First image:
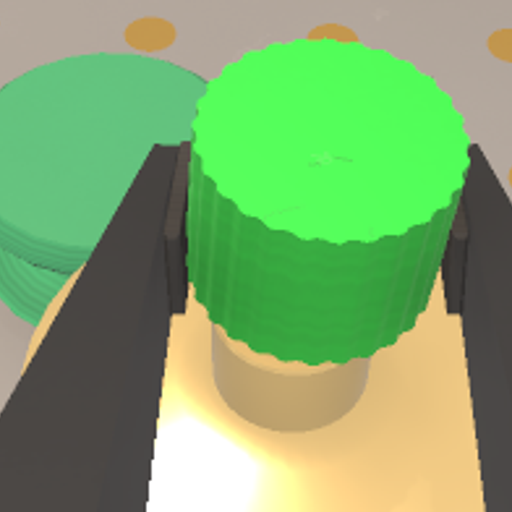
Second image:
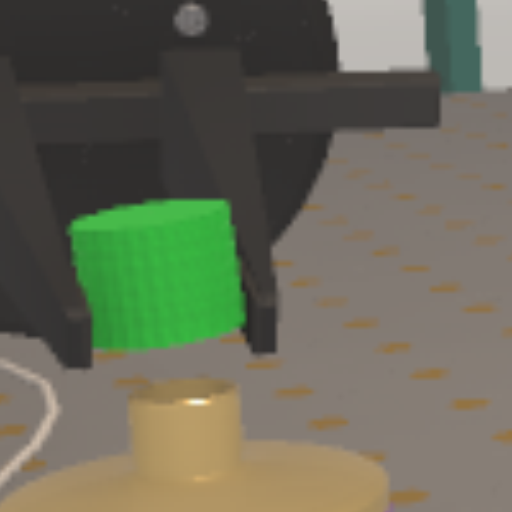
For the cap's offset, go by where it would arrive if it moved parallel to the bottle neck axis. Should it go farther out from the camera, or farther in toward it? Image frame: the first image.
Farther out from the camera, 1.1 mm.

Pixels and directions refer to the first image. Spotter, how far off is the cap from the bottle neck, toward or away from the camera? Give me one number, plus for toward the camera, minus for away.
+1.1 mm

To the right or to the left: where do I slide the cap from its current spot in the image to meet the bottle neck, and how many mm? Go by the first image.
To the left, 1.1 mm

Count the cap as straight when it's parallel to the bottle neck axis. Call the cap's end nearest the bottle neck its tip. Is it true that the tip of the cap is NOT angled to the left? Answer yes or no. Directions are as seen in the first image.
no
